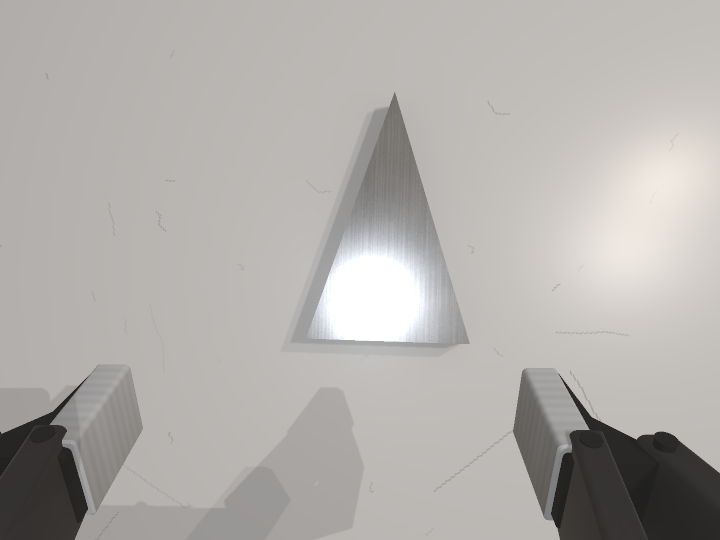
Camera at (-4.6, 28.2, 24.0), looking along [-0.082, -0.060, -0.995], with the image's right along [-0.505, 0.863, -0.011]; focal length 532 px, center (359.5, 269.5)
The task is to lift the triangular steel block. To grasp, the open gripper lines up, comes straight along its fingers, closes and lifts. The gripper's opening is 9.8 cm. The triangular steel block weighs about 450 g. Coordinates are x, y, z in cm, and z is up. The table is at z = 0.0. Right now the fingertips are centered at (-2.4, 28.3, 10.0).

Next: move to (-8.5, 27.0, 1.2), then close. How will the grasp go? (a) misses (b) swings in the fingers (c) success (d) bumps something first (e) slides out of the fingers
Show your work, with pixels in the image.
Open fingertips: (275, 230) and (500, 231)
Their height above the table: 1.2 cm
Way in: clear.
The fingers overlap it by 0.9 cm from their tips.
Width at the pads: 4.6 cm
Once gripped, the pads press on it about 20° from head-on.
Weight: about 450 g
Center of mass: (389, 257)
The pads can hold that.
Answer: c

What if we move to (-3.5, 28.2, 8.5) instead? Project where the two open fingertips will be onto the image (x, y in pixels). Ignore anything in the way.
(176, 353) and (516, 356)

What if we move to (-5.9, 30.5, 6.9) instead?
(295, 323) and (602, 325)
